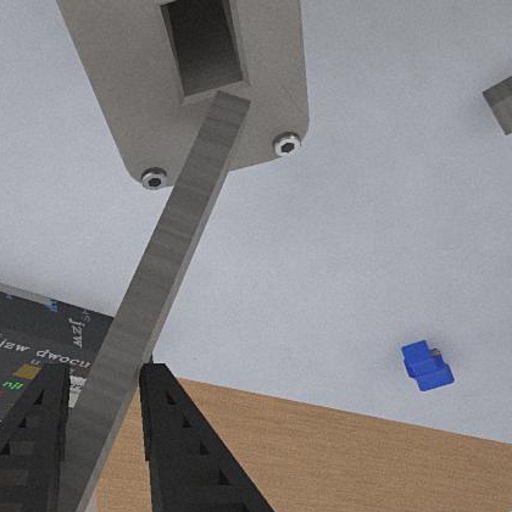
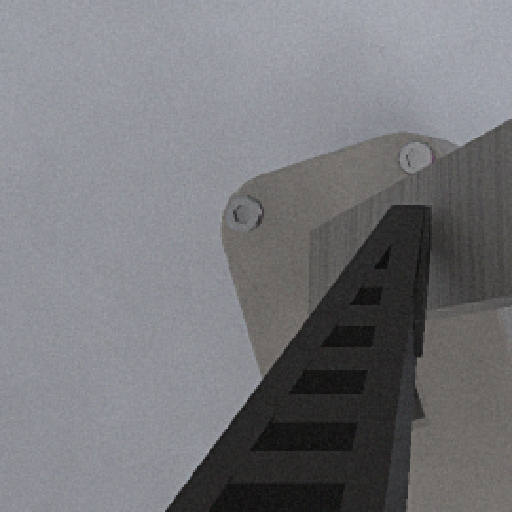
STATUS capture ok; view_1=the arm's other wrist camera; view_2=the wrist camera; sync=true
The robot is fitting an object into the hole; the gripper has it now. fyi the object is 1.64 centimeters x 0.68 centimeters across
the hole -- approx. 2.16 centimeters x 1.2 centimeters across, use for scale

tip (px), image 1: (228, 121)
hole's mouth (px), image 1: (204, 48)
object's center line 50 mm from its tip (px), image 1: (133, 337)
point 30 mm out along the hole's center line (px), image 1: (231, 162)
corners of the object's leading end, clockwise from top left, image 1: (218, 89), (251, 100), (237, 150), (207, 139)
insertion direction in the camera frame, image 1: [-0.06, -0.82, 0.56]
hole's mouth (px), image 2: (370, 365)
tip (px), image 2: (329, 282)
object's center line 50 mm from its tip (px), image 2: (441, 242)
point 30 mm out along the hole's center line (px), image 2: (332, 409)
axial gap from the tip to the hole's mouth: 4.6 mm
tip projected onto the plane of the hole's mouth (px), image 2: (335, 279)
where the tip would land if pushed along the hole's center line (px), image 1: (224, 105)
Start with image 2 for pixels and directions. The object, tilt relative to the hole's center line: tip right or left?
left
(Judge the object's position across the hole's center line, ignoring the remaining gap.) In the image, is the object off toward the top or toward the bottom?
Top
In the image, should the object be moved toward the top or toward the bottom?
Bottom
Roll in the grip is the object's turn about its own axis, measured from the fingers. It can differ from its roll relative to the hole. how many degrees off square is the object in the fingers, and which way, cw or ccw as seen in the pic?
2° ccw
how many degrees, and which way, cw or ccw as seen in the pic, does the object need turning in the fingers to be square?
2° cw
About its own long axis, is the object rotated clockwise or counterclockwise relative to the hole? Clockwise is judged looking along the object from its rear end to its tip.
clockwise
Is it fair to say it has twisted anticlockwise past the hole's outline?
No
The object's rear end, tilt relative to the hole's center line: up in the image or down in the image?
up
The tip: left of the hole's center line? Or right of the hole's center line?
left
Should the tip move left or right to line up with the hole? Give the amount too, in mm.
right, 5.9 mm
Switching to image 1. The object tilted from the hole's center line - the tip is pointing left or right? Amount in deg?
right, 29 degrees
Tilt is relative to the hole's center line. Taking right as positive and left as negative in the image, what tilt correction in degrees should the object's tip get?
-29°
